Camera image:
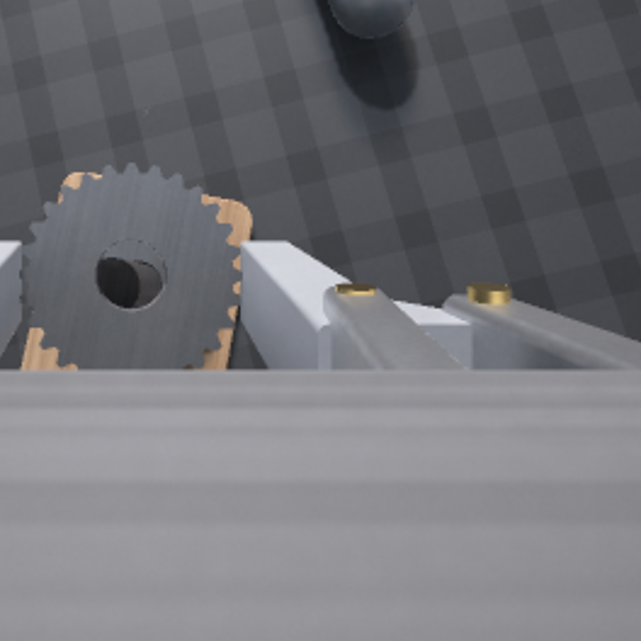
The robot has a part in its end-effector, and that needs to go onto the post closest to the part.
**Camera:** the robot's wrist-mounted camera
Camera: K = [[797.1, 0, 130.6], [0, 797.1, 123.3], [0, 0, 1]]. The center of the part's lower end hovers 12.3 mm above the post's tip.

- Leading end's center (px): (131, 274)
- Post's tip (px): (111, 286)
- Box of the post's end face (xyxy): [83, 257, 139, 315]
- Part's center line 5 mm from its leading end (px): (131, 274)
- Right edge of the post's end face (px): (140, 286)
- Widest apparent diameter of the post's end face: 58 px
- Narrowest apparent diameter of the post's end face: 56 px
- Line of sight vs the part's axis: 1 degree
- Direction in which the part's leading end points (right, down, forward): [0.00, 0.16, 0.99]
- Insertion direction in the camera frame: [0.12, 0.19, 0.97]
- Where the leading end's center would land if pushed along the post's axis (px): (138, 274)
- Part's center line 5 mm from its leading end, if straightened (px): (127, 274)
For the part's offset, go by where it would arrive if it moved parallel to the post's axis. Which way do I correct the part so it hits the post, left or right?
left
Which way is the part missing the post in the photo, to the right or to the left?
It's missing it to the right.
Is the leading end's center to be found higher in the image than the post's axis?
Yes
